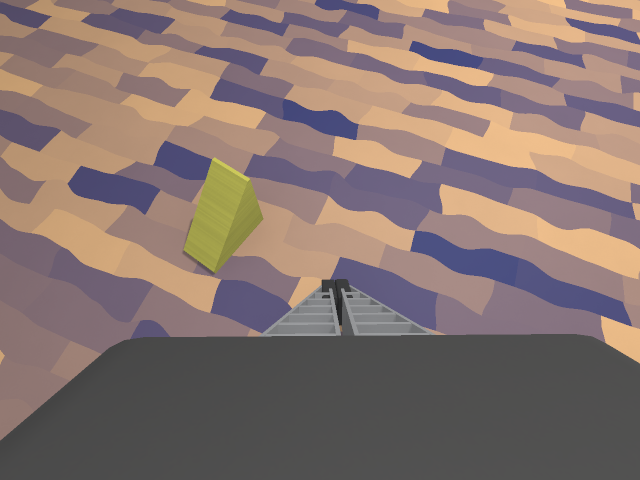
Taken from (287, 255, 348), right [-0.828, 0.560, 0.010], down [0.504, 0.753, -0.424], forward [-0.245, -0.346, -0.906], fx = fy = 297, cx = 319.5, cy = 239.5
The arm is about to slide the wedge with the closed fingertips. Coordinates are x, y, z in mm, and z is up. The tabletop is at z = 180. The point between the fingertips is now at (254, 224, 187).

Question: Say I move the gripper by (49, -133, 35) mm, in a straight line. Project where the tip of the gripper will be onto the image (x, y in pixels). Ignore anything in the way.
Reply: (129, 129)

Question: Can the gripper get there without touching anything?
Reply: No

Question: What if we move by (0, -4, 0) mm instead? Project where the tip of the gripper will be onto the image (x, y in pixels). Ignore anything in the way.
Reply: (330, 286)

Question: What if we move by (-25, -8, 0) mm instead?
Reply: (361, 256)
